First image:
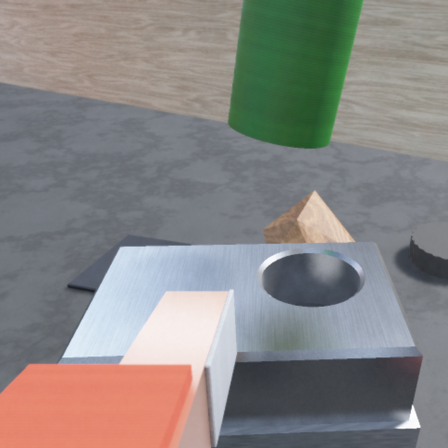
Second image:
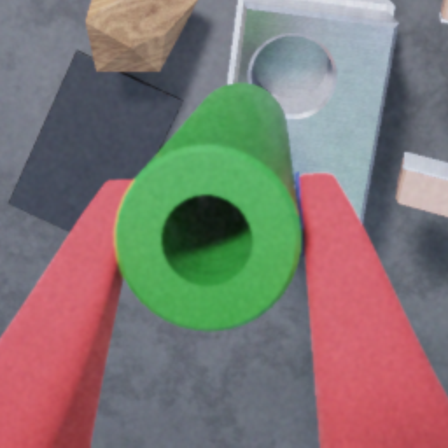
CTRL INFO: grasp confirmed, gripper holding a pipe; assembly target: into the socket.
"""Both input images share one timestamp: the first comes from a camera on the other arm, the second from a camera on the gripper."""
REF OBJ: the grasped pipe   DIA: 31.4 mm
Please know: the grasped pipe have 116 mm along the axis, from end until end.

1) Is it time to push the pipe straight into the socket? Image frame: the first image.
No. Swing the pipe's rear end 11.0° left and 2.7° closer to the camera, pivoting on its tip. Shift the pipe 10.2 mm right and 16.9 mm closer to the camera. Then slide it straight in.
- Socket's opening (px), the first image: (310, 274)
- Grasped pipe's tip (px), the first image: (279, 131)
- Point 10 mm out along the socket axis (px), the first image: (311, 247)
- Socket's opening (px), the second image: (292, 76)
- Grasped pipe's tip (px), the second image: (240, 129)
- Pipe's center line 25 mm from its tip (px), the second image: (236, 142)
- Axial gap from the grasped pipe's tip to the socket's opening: 40.9 mm
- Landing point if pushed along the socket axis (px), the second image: (244, 93)
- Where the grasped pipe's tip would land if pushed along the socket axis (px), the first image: (280, 248)
